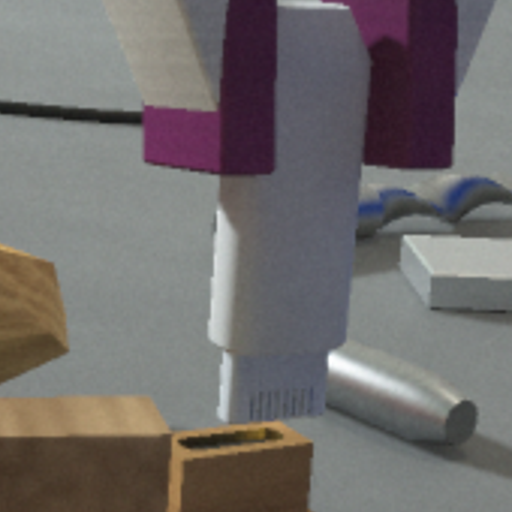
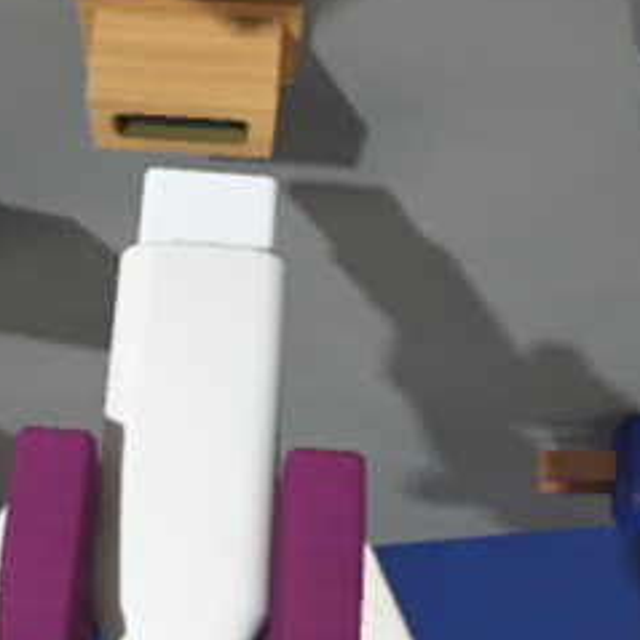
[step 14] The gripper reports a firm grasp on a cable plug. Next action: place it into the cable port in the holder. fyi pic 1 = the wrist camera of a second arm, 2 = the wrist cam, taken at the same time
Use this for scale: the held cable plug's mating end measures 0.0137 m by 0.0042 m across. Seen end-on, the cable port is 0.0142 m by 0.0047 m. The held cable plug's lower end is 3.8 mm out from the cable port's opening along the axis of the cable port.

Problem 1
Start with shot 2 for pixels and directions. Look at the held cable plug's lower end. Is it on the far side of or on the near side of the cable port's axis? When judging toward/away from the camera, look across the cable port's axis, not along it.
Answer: far side
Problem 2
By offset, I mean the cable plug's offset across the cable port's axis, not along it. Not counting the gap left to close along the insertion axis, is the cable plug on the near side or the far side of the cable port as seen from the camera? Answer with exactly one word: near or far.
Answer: far
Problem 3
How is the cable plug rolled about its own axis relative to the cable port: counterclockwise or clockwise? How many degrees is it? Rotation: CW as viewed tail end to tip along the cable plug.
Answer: clockwise, 2 deg
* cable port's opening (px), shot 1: x=231, y=439
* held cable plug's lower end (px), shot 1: x=271, y=415
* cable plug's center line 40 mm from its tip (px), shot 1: x=297, y=90
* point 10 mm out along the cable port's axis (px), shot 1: x=237, y=362
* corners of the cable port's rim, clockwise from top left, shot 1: x=172, y=439, x=270, y=426, x=290, y=438, x=190, y=451
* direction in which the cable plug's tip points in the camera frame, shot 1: [-0.08, 0.95, 0.30]
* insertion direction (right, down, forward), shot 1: [-0.08, 0.95, 0.30]
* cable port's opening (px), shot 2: x=181, y=129
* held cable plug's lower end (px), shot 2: x=212, y=181
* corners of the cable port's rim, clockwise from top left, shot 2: x=109, y=111, x=252, y=120, x=250, y=145, x=113, y=137
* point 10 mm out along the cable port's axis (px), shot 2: x=173, y=218
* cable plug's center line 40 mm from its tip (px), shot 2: x=182, y=564
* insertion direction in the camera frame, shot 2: [0.08, -0.96, 0.26]
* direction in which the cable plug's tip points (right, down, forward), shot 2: [0.08, -0.96, 0.26]
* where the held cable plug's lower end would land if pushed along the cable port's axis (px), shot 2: x=214, y=149
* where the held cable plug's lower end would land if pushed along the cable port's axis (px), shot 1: x=269, y=444
